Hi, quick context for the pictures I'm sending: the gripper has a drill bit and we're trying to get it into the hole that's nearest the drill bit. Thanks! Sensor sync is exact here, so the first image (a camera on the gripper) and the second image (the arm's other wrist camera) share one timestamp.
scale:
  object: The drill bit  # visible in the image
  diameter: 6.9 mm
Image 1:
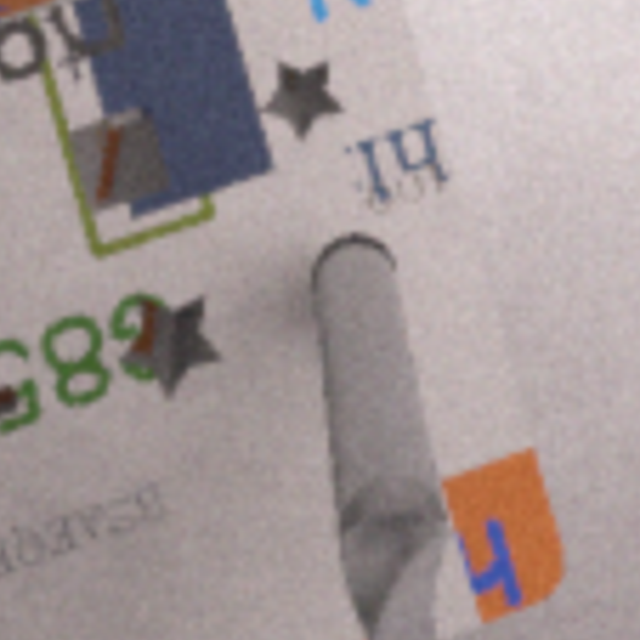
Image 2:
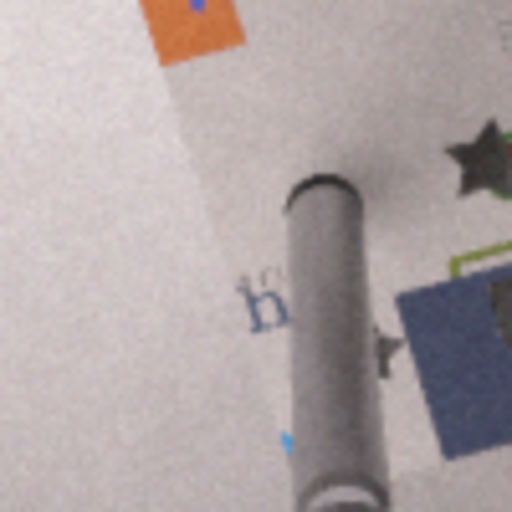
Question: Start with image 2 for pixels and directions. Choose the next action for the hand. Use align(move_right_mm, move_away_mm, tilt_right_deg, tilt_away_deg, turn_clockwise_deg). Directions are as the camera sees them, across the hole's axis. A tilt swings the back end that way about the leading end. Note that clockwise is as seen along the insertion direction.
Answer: align(0.0, 0.0, 0, 0, 0)
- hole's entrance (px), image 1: (354, 277)
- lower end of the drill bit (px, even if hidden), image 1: (354, 284)
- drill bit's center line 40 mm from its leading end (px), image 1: (405, 608)
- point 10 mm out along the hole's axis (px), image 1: (363, 338)
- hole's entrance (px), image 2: (323, 209)
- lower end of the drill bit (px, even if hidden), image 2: (324, 215)
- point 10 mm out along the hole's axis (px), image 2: (329, 282)
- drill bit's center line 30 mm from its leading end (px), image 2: (341, 480)
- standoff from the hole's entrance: 1.1 mm
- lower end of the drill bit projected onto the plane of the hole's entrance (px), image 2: (324, 208)
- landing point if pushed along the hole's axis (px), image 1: (353, 278)
